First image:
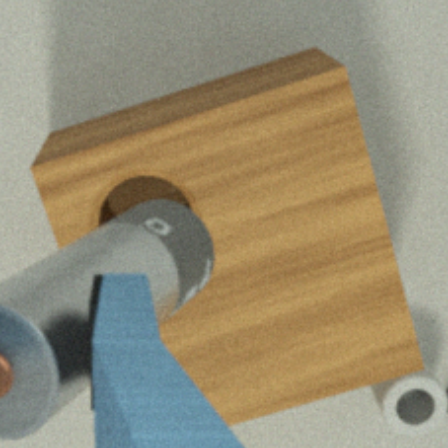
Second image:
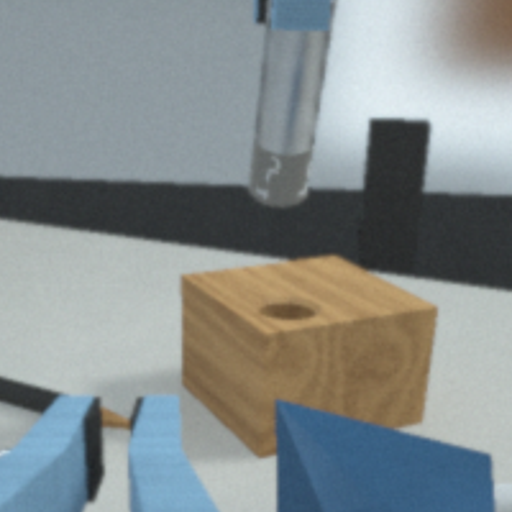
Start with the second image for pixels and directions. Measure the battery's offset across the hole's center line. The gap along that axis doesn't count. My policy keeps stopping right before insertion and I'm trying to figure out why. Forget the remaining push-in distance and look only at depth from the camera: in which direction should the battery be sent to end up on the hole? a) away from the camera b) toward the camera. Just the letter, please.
b

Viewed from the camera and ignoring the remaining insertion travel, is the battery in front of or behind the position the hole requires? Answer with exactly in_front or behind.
behind

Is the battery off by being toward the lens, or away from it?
Away from the lens, 3 mm.

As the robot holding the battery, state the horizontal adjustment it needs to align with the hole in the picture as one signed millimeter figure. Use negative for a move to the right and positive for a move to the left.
-6 mm

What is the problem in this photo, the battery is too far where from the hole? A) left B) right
A

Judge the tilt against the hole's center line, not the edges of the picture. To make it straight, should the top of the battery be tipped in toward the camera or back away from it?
It should be tipped 20.4 degrees back away from the camera.

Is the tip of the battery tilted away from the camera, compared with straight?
Yes

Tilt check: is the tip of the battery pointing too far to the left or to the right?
left

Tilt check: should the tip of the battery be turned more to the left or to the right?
right
